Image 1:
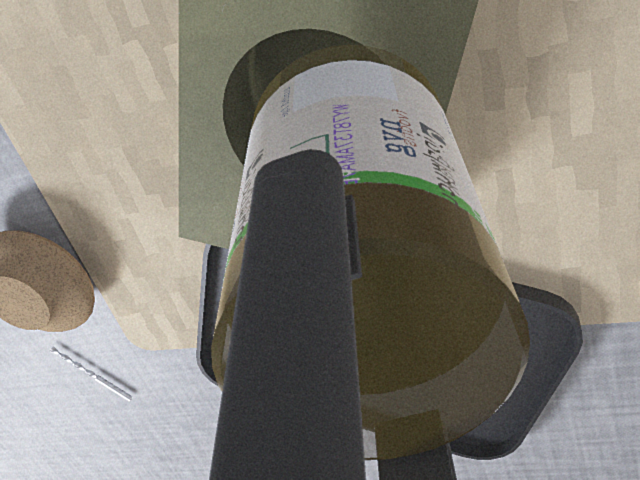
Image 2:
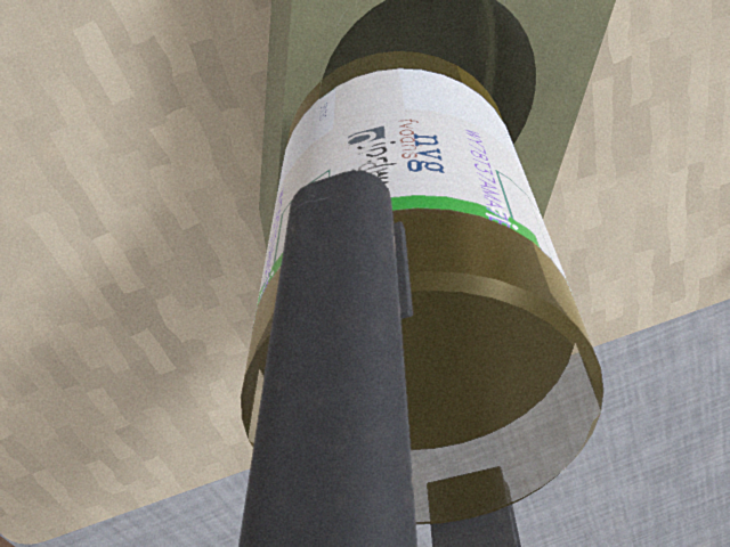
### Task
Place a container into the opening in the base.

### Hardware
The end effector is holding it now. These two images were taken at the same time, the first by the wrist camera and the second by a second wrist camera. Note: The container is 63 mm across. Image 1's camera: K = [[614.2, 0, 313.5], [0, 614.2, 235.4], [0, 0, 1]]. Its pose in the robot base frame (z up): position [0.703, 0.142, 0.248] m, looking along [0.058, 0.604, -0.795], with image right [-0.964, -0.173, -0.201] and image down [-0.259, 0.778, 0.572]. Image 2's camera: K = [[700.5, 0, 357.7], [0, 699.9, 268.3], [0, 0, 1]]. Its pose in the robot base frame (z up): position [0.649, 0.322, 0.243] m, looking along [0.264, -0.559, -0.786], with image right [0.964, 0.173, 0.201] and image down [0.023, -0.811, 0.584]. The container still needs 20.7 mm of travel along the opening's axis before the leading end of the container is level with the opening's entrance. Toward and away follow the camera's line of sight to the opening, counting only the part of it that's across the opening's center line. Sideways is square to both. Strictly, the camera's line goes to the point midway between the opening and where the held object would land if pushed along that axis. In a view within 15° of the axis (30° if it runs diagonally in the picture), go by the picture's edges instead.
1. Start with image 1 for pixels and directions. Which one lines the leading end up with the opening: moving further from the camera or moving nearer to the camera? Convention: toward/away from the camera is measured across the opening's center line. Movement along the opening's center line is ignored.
Further
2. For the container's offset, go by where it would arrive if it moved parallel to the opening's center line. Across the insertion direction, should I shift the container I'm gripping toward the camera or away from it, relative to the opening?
I should shift it away from the camera.
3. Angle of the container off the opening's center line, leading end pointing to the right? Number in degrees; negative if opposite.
-11
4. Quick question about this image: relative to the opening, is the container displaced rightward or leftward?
It's displaced rightward.
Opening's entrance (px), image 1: (313,124)
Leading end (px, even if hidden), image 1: (347,137)
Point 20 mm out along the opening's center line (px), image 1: (301,149)
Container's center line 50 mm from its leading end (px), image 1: (355,224)
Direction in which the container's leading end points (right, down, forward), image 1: [0.00, -0.59, 0.81]
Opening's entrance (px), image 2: (429,102)
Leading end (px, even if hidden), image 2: (396,156)
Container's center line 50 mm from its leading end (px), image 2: (405,256)
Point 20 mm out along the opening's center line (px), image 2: (448,129)
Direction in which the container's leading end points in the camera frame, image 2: [0.00, -0.59, 0.81]
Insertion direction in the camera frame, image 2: [-0.20, -0.58, 0.79]
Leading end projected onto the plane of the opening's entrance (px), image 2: (379,126)
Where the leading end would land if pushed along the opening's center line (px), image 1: (356,111)
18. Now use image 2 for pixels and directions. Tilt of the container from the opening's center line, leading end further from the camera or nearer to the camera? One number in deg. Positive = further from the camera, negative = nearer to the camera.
6
